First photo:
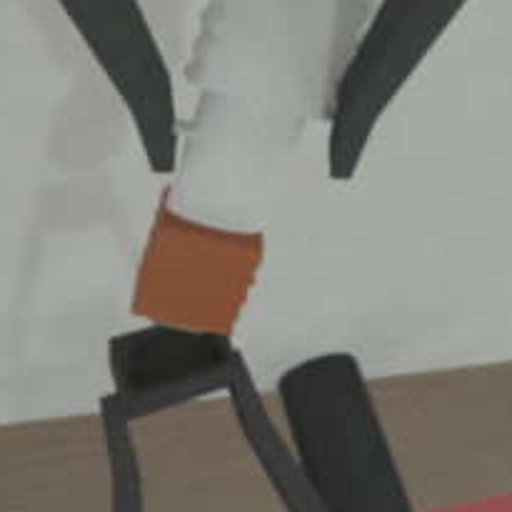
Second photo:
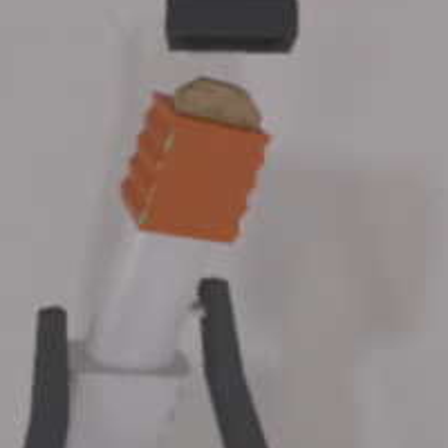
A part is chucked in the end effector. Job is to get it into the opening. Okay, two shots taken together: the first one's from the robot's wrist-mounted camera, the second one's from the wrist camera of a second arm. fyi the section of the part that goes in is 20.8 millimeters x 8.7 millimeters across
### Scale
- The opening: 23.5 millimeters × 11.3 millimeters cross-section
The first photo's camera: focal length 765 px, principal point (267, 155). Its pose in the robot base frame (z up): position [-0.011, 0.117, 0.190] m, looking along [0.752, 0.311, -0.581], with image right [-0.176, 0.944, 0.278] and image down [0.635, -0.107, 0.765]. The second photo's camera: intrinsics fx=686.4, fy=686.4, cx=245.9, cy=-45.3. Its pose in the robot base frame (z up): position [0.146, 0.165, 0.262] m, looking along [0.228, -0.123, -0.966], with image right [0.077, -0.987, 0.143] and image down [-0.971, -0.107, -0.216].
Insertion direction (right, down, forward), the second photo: [0.01, -0.92, 0.38]
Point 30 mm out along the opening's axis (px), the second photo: (228, 188)
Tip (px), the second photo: (222, 83)
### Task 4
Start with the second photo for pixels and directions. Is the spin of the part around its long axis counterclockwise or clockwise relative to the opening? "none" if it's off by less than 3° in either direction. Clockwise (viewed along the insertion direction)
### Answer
Clockwise
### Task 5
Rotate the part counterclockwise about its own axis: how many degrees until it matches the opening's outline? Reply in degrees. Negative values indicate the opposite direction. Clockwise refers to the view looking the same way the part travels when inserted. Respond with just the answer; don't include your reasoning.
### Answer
26.0
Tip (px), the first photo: (177, 321)
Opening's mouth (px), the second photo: (230, 44)
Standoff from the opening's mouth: 7.6 mm
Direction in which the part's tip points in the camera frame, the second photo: [0.33, -0.94, 0.01]
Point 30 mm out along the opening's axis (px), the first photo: (185, 313)
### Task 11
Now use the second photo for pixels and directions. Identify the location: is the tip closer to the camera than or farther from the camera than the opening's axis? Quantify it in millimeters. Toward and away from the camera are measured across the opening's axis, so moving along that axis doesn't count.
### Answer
Farther, 5.1 mm
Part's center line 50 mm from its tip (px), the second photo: (147, 298)
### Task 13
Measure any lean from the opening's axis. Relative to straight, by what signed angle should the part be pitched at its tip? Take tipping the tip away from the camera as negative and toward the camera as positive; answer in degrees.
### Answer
-22.3°
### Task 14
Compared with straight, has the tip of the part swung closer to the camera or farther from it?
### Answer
closer
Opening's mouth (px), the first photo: (174, 352)
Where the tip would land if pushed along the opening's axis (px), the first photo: (174, 330)
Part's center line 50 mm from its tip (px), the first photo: (239, 148)
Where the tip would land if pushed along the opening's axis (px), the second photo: (223, 50)
